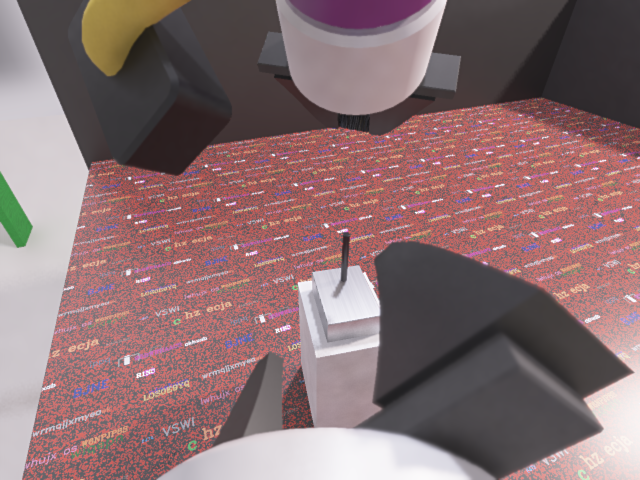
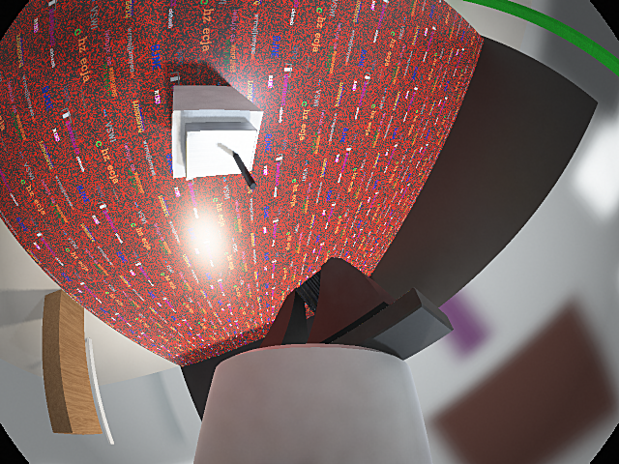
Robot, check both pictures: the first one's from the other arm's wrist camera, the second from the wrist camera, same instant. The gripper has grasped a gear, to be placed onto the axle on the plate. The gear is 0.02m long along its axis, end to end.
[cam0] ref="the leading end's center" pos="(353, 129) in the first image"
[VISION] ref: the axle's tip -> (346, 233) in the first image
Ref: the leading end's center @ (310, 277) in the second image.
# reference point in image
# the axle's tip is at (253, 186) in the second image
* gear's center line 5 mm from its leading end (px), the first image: (355, 121)
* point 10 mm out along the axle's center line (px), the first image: (347, 222)
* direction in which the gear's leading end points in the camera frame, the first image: [-0.17, 0.94, 0.30]
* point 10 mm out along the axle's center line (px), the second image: (258, 194)
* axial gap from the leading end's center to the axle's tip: 78.4 mm
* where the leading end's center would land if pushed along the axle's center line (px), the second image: (255, 187)
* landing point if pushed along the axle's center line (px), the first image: (346, 232)
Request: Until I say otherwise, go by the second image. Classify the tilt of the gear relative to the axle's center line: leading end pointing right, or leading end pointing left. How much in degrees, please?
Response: 6.3° left
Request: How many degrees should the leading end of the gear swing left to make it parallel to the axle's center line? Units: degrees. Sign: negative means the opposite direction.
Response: -6.3
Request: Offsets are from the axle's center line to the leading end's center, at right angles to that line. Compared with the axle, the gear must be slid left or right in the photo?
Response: Left
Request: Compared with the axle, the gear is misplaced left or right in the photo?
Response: Right
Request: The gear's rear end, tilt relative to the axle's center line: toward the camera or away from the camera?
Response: away
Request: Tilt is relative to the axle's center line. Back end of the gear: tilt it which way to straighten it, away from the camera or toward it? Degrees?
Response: Toward the camera, 20.5°
